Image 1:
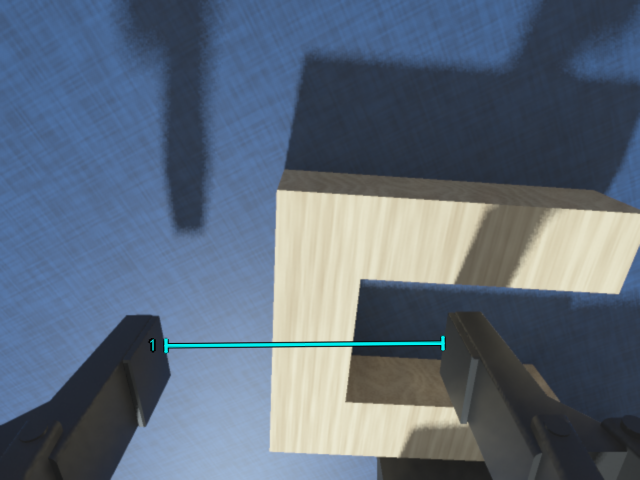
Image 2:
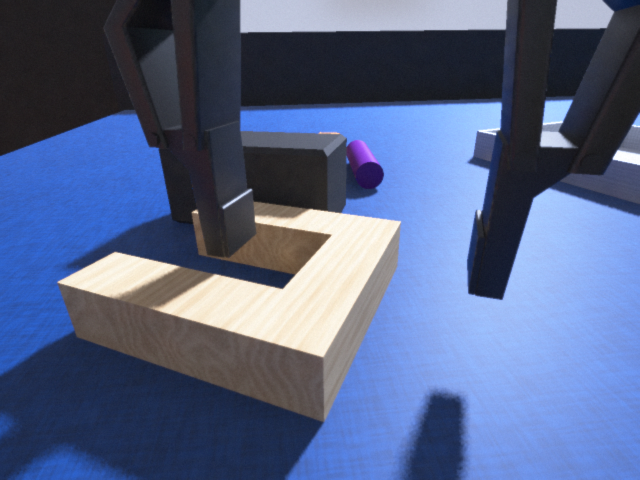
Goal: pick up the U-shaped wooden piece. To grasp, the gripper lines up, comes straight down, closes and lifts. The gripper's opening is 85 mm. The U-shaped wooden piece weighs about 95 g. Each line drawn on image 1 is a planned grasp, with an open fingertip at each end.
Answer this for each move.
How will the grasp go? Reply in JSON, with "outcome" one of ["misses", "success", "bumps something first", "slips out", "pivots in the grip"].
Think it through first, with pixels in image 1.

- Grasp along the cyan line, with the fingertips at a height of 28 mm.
Open fingertips: (166, 345) and (443, 343)
Way in: clear.
Between the pads: nothing. They close 3 mm short of it.
Answer: {"outcome": "misses"}
